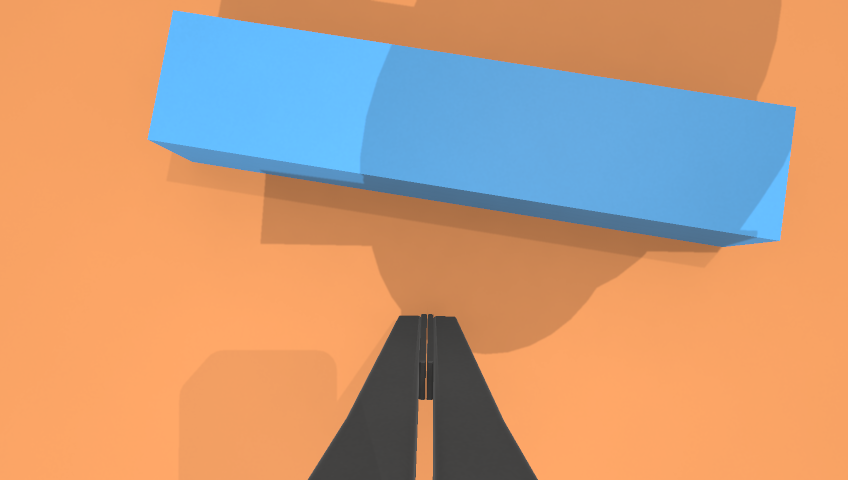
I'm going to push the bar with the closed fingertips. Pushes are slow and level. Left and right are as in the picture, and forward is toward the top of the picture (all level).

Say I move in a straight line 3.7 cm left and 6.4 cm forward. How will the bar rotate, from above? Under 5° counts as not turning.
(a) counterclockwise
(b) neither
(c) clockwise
c
